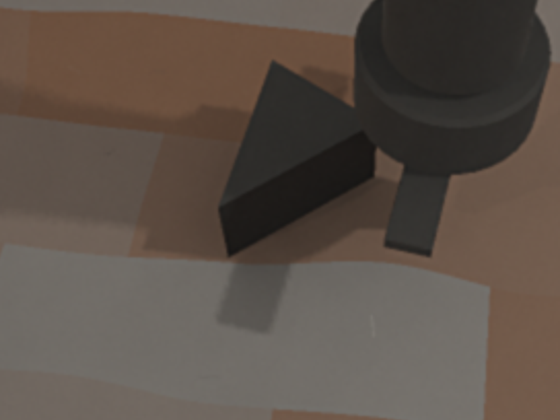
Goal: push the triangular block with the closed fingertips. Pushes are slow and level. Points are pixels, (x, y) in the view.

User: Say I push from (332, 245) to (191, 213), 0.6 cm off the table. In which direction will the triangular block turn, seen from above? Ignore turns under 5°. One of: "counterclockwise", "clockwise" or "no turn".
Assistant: clockwise
